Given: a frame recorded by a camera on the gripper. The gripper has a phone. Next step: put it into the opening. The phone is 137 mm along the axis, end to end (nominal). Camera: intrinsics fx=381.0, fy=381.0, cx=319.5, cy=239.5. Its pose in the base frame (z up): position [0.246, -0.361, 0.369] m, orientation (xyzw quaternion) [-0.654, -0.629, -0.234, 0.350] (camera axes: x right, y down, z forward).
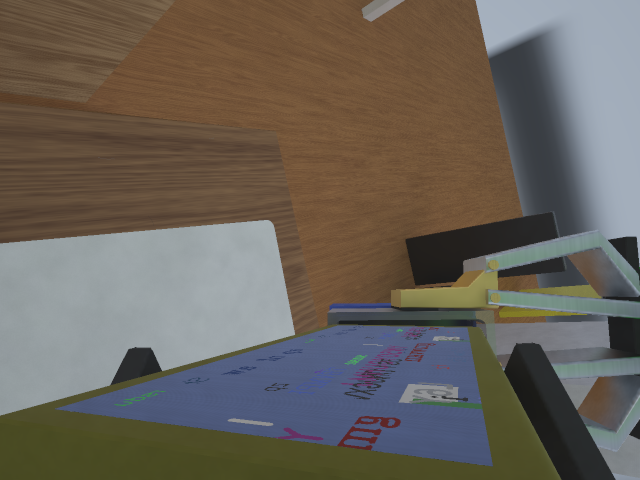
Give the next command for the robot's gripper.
Tilt the phone's rear end 14 degrees right, pivoting on its leading end. Move the phone 4.7 mm right. Then push it straight in.
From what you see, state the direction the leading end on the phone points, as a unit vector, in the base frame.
[0.03, 0.93, -0.36]
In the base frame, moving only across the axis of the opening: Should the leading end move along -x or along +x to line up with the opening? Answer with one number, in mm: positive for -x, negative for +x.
-0.1
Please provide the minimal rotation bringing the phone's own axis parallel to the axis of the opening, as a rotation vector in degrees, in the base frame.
[-14, 1, 1]
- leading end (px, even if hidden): (401, 338)
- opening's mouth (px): (409, 335)
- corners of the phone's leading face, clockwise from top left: (331, 325), (480, 327), (482, 353), (331, 347)
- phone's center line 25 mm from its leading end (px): (391, 346)
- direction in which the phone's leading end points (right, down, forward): [0.34, 0.12, 0.93]
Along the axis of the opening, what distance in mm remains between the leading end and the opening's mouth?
Unclear when looking along the axis: roughly 0 to 14 mm. A look from the side would help.
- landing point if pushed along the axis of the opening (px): (399, 335)
